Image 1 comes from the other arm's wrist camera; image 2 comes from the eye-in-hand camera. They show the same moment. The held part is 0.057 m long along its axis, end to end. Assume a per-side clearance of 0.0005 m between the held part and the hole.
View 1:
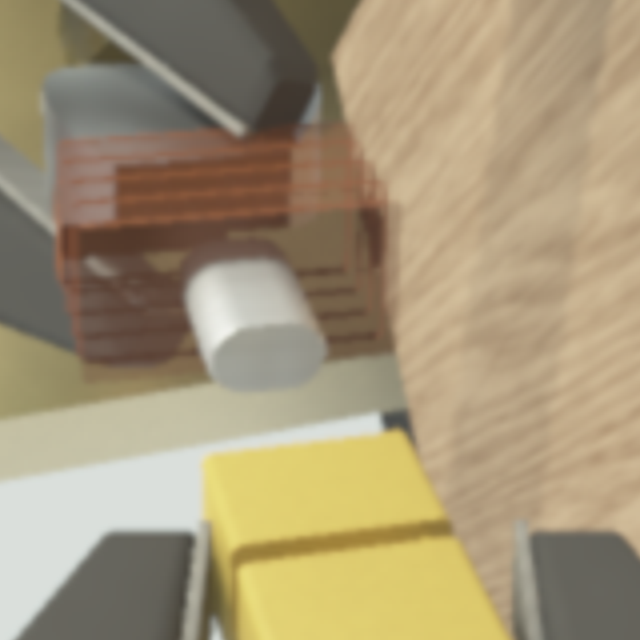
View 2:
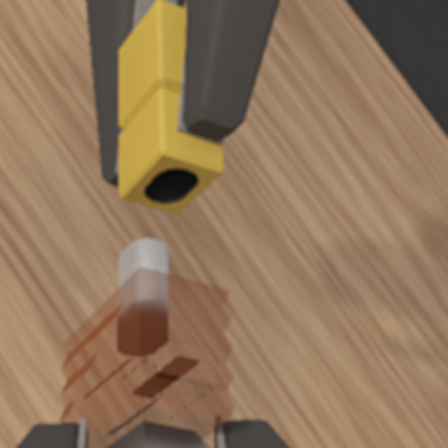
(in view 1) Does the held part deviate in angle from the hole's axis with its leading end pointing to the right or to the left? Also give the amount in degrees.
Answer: 0°
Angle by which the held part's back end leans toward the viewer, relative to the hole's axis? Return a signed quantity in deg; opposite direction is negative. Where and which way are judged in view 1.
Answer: 1
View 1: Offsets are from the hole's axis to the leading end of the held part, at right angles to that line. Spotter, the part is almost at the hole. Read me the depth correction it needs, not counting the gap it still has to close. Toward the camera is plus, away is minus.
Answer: -3.4 mm
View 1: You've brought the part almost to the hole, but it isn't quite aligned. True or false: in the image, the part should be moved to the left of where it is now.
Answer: True
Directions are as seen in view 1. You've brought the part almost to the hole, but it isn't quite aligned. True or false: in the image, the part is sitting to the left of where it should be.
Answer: False
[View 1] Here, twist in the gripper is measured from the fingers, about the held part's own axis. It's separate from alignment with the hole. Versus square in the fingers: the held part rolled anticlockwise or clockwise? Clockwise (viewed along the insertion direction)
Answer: clockwise
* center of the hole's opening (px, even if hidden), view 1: x=304, y=508
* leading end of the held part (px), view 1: x=268, y=358
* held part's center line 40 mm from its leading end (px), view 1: x=162, y=94
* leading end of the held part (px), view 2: x=143, y=253
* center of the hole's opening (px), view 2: x=171, y=186
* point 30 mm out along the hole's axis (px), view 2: x=177, y=436
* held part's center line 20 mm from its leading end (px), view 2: x=141, y=427
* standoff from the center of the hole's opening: 9.8 mm
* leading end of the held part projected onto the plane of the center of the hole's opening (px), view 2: x=142, y=178
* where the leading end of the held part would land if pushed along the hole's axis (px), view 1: x=305, y=446
